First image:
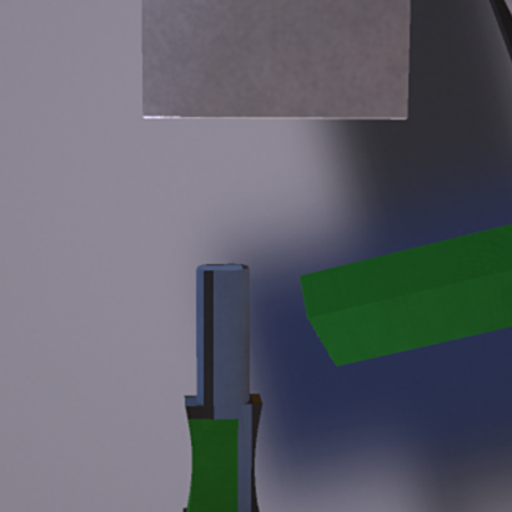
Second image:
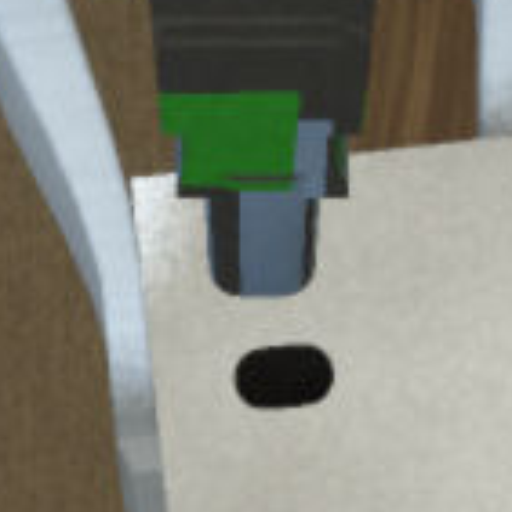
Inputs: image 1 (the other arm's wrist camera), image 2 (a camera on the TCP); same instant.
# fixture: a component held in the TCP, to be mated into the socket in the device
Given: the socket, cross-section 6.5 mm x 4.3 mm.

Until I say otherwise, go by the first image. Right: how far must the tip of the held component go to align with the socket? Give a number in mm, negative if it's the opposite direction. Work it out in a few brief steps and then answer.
Tip at (223, 267), socket at (235, 114)
Gap along the axis ≈ 17.7 mm
Pushed straight in, it lands at (223, 114)
Its miss has a component of 12.1 px left
Scale that way ≈ 8.71 px/mm
Offset = 12.1 / 8.71 = 1.4 mm
So: 1.4

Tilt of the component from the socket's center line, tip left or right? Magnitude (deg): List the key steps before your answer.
Tip at (223, 267)
20 mm back along its center line: (223, 431)
If it were straight, that would be at (223, 431)
The difference has a component of 0.0 px left
At about 8.41 px/mm, that's 0.0 / 8.41 = 0.0 mm
Its tail end leans asin(0.0 / 20) = 0° that way
So: 0 degrees

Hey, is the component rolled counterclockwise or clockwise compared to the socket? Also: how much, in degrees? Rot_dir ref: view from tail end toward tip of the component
Clockwise, 7 degrees
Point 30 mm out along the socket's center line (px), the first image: (234, 365)
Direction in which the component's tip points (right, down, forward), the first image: [0.00, -0.99, -0.12]
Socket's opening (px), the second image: (284, 376)
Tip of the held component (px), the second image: (261, 266)
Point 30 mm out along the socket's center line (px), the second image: (289, 216)
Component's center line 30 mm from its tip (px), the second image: (262, 58)
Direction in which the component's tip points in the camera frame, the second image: [0.05, 0.21, 0.98]
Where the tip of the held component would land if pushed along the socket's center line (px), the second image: (261, 355)
